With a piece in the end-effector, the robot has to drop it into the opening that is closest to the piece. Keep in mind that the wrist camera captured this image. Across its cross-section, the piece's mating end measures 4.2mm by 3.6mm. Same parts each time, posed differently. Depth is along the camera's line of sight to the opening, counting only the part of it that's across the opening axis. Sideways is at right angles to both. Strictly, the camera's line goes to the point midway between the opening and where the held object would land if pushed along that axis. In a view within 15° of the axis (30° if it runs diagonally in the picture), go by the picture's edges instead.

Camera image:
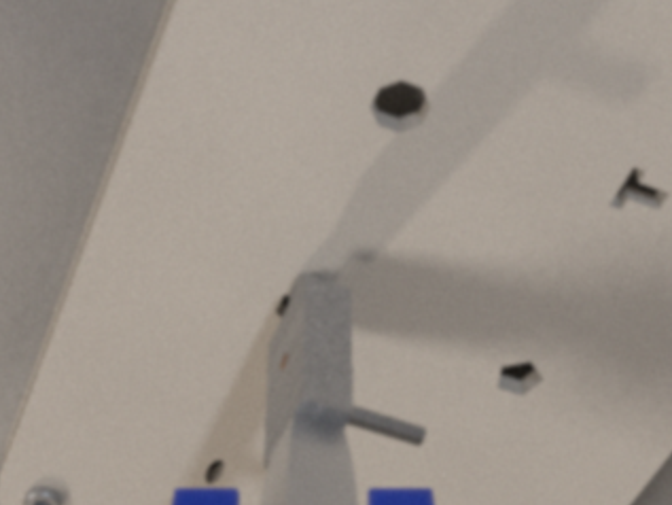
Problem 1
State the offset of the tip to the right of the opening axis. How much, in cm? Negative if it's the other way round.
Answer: 0.1
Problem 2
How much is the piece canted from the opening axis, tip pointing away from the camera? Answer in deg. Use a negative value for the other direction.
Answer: 0.0
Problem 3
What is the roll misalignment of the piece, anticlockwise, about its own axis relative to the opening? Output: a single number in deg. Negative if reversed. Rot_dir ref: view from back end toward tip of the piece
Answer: -0.5
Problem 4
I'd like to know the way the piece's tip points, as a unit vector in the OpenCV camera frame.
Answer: [0.00, -0.72, 0.69]
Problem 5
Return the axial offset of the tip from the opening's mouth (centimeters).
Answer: 0.0

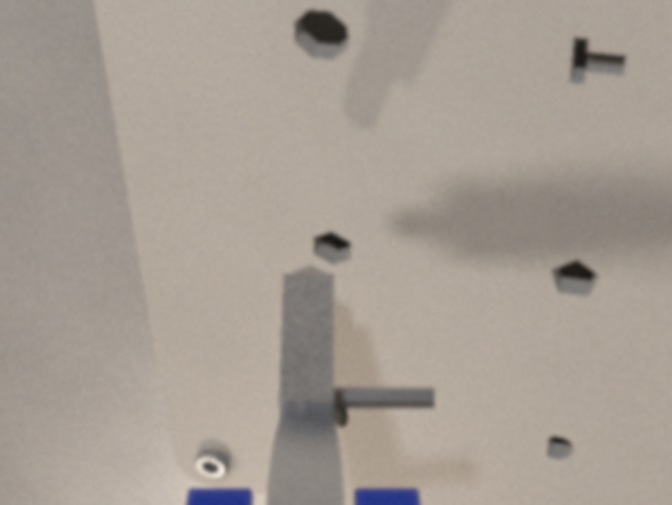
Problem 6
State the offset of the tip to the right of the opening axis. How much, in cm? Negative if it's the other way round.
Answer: -0.1
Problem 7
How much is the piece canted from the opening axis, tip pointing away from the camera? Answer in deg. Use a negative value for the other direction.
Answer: 6.2
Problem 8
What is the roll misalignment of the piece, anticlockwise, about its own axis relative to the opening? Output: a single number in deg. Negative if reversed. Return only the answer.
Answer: -2.0
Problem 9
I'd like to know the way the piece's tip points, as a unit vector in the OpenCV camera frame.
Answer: [0.00, -0.73, 0.68]
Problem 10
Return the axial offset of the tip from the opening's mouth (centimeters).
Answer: 0.8

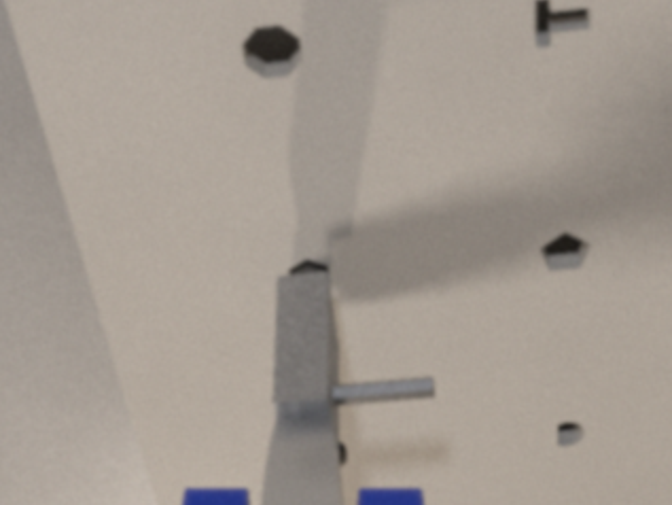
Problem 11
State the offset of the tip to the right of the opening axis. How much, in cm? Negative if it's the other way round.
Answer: 0.0
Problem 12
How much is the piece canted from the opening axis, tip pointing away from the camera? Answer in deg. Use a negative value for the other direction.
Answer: 0.0
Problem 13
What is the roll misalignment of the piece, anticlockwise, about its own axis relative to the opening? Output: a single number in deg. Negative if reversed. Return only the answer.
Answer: 0.0
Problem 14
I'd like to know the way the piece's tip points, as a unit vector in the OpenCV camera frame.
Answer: [0.00, -0.73, 0.68]
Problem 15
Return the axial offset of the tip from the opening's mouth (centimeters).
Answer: 0.0

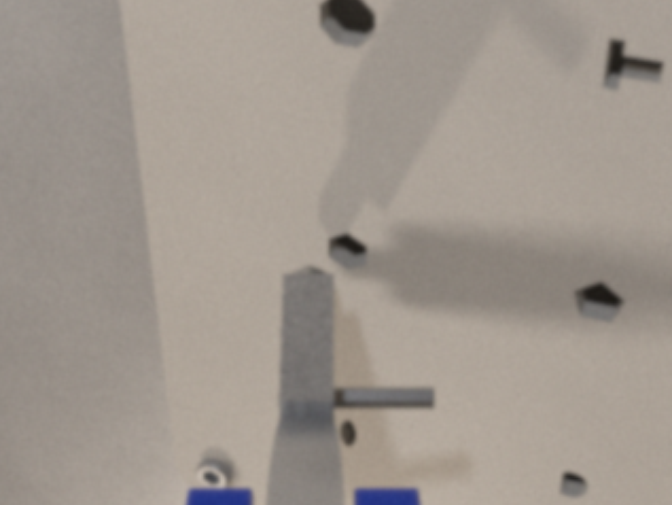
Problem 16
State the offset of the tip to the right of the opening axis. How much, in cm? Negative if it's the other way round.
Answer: -0.2
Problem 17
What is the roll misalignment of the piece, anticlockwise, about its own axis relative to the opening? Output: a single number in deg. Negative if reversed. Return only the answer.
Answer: -0.6
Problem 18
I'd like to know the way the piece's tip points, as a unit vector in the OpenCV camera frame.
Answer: [0.00, -0.73, 0.68]
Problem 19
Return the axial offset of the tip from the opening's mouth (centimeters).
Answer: 0.3

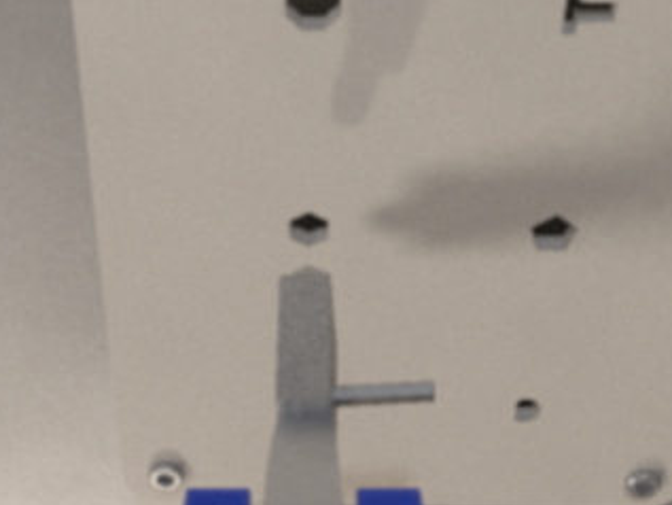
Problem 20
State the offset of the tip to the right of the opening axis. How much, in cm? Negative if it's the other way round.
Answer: 0.0
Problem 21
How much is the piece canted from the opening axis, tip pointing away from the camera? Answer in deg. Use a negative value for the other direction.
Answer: 0.0
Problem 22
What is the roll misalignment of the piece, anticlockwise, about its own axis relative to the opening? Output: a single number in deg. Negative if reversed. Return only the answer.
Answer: 5.7
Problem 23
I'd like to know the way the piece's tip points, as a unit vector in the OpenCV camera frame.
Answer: [0.00, -0.73, 0.68]
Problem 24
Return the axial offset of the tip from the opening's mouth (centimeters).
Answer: 0.8

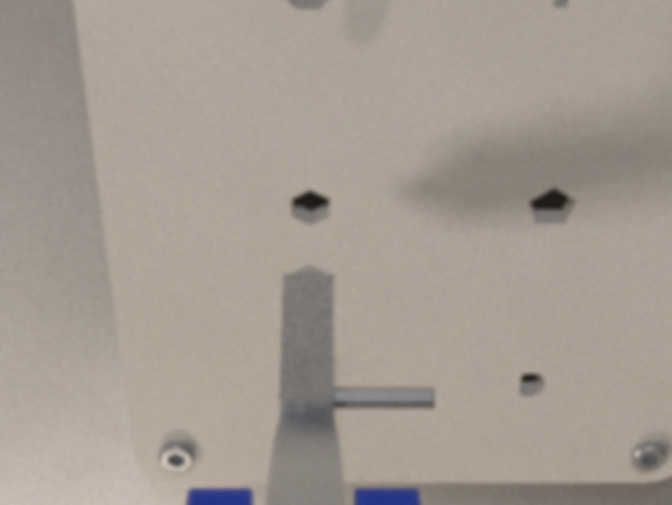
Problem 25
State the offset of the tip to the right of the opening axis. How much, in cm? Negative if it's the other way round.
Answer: 0.0
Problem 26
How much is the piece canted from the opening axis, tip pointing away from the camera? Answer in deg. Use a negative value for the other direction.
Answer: 0.0
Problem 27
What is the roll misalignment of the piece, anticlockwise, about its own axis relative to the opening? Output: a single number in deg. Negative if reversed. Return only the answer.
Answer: 0.0
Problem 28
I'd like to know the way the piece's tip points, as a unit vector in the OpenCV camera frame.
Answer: [0.00, -0.73, 0.68]
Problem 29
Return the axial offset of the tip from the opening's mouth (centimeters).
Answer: 1.2

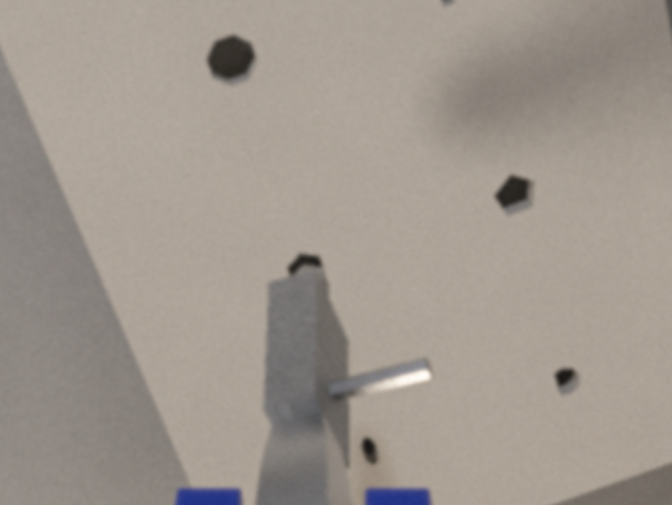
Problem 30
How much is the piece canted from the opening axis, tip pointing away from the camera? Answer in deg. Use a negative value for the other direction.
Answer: -13.3
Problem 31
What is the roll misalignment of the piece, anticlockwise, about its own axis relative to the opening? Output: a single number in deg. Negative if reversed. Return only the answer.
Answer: 3.0
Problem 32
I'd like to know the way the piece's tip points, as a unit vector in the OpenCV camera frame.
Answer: [0.00, -0.73, 0.68]
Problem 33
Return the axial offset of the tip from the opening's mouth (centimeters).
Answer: 2.2

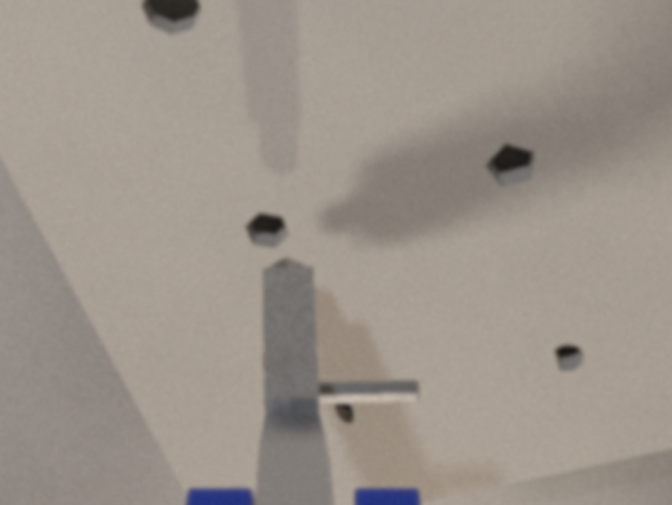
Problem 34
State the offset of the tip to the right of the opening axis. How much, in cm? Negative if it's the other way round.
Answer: 0.2
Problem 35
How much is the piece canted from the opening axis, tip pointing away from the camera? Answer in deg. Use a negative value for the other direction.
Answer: -4.0
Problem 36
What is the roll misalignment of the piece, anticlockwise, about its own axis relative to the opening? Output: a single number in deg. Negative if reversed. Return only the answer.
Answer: -18.2
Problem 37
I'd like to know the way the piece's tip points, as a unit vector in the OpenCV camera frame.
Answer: [-0.04, -0.75, 0.66]
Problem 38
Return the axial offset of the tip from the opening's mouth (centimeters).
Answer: 0.5
